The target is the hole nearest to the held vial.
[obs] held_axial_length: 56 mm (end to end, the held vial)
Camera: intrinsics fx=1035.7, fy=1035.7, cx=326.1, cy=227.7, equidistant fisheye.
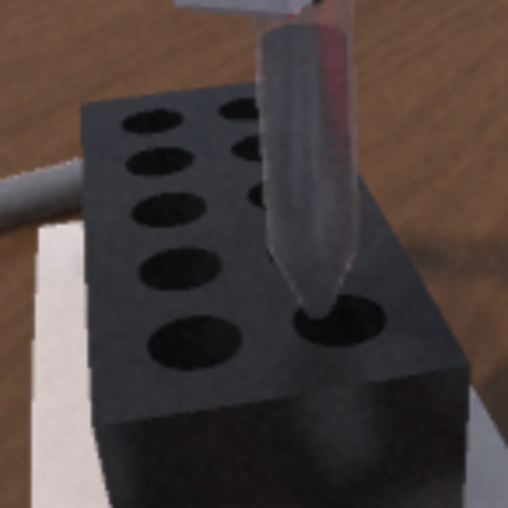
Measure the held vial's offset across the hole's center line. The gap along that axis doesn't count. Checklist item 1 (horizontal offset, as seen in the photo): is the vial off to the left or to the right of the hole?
Left
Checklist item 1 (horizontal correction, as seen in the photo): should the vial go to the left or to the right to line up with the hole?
Right
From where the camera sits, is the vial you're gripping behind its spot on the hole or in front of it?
Behind
